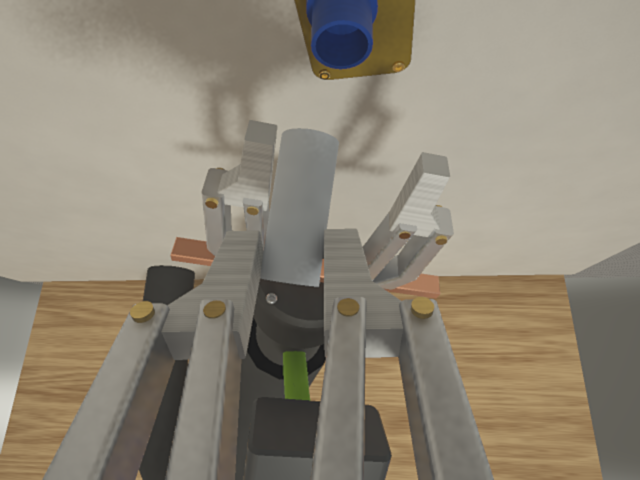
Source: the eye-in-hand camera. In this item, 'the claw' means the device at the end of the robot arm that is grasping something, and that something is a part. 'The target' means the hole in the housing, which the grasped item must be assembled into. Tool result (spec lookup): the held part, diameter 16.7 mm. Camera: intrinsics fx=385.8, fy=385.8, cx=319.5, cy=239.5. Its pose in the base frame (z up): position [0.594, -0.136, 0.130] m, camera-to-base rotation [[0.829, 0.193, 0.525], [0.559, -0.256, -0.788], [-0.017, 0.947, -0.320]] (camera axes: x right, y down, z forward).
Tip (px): [310, 139]
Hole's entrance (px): [341, 46]
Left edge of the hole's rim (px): [315, 46]
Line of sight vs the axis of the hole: 45°
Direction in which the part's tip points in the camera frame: [0.14, -0.99, 0.08]
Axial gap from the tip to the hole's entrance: 36.6 mm
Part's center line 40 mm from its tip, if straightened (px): [306, 275]
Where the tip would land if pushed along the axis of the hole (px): [313, 40]
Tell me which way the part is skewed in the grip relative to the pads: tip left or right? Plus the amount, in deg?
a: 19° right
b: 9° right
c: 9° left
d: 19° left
b
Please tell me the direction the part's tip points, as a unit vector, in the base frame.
[-0.03, 0.26, -0.96]
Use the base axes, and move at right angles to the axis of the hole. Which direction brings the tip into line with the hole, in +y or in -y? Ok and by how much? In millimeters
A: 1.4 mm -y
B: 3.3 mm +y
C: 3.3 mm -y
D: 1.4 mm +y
B
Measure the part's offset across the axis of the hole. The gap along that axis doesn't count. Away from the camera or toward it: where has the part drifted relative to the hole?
Toward it
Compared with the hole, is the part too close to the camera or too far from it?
Too close
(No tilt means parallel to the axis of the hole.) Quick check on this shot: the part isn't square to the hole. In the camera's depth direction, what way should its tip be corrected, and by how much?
Away from the camera, 14°
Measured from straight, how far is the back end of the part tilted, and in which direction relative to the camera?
14°, away from the camera
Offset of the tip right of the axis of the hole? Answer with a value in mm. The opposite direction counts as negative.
-9.2
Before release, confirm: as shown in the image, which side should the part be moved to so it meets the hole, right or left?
Right
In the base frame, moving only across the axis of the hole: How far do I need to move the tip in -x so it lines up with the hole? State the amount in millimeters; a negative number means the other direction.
-8.9
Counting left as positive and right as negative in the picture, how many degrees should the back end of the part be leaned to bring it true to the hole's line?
-7°
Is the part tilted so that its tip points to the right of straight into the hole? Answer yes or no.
yes
